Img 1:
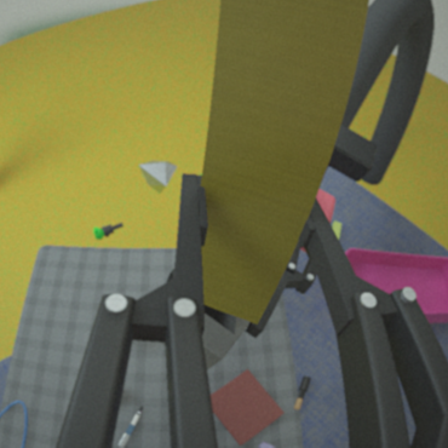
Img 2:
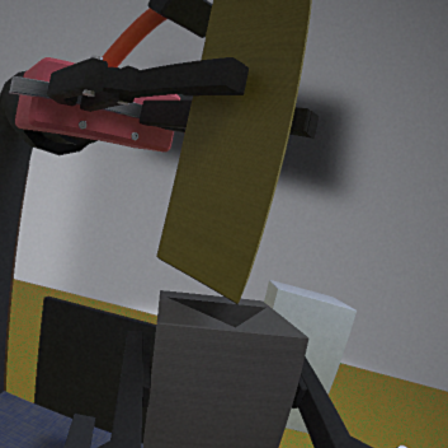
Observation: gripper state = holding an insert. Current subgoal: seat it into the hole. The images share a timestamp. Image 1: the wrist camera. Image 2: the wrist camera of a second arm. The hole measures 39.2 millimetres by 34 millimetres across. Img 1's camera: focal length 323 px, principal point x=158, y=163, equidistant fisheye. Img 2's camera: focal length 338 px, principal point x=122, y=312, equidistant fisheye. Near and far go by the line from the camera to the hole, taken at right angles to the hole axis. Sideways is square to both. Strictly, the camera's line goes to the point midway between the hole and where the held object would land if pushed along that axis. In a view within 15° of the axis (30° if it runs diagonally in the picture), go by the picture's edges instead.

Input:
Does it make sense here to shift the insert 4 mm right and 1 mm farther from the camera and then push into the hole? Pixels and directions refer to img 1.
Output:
No. That move goes the wrong way. Swing the insert's rear end 7° right and 11° closer to the camera, pivoting on its tip. Twist it 13° clockwise, as seen from its rear end. Move the insert 4 mm left and 1 mm farther from the camera. Then guide it straight in.
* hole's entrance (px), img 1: x=216, y=296
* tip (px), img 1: x=227, y=294
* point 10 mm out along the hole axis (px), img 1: x=220, y=289
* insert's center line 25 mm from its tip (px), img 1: x=238, y=262
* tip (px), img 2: x=214, y=278
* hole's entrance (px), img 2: x=222, y=309
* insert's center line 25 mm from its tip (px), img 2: x=234, y=206
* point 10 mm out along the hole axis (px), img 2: x=226, y=280
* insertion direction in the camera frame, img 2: [-0.07, 0.97, 0.25]
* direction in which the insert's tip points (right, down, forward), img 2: [-0.19, 0.89, 0.42]
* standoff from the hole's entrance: 10 mm
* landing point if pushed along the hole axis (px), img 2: x=210, y=307
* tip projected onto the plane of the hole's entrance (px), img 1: x=223, y=301
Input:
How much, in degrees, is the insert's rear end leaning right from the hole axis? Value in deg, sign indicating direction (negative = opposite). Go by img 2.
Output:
10
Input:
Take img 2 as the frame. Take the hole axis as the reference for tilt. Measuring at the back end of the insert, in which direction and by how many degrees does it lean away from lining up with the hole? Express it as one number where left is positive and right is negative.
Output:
-10°
